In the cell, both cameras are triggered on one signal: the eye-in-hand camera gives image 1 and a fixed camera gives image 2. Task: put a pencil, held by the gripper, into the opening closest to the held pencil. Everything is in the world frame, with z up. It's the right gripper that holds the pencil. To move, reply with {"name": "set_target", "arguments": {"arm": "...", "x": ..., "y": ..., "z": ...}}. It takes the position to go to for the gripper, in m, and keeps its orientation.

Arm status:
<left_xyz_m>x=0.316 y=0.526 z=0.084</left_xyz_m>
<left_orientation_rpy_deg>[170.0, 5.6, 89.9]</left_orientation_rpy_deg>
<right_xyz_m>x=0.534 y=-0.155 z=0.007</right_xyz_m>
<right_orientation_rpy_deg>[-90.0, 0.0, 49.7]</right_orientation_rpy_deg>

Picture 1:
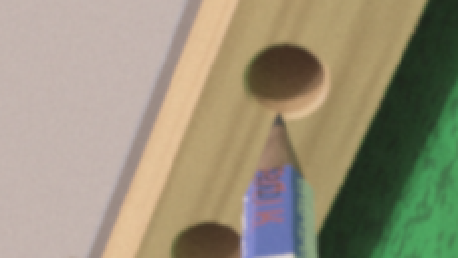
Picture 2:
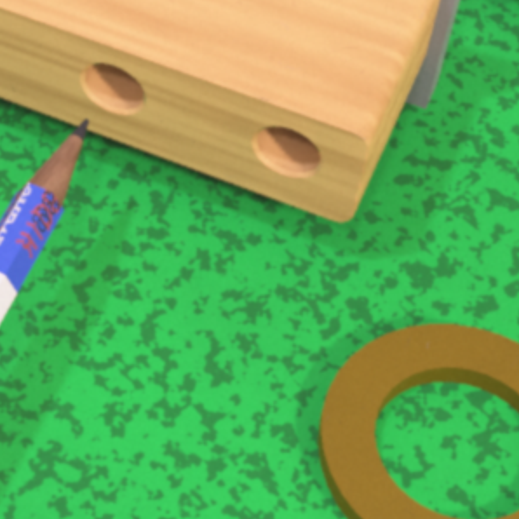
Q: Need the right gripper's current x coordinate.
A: 0.534
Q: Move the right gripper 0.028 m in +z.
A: {"name": "set_target", "arguments": {"arm": "right", "x": 0.534, "y": -0.155, "z": 0.035}}
